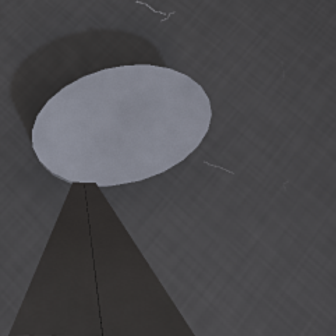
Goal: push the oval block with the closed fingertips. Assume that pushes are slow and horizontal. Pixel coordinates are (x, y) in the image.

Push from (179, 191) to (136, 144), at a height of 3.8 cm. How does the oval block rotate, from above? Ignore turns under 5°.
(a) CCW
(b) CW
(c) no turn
c
